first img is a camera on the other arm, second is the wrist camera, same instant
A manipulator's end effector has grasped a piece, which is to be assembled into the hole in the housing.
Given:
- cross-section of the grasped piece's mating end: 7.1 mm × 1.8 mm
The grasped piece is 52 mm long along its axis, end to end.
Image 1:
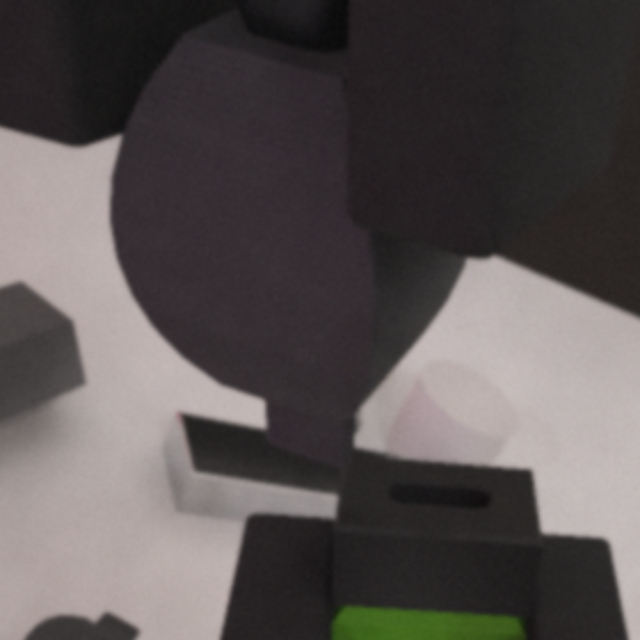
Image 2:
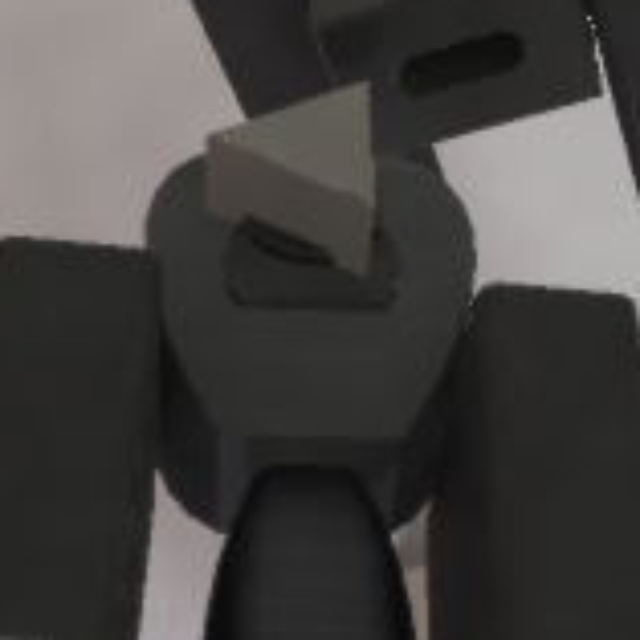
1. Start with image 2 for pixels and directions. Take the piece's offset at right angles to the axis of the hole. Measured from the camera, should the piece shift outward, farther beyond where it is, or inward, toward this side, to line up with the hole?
Inward
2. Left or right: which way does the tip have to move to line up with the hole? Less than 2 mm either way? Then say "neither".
right
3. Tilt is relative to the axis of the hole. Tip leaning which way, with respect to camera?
Toward the camera.
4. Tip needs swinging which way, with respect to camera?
Away from the camera.
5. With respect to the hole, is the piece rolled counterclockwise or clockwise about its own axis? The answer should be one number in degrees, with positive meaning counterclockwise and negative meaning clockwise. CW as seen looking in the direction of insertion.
-23
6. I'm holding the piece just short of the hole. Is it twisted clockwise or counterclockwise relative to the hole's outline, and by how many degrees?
Clockwise, 23 degrees.
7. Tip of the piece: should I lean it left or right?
Right.
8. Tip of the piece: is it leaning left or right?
Left.
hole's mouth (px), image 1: [439, 495]
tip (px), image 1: [310, 450]
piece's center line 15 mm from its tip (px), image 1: [305, 260]
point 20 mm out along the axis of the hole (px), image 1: [466, 234]
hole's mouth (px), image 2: [459, 64]
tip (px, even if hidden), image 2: [301, 133]
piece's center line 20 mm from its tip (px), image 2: [305, 376]
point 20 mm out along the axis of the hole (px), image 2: [472, 270]
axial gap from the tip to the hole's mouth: 0.003 m
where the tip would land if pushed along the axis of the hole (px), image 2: [302, 106]
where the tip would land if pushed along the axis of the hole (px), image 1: [310, 483]
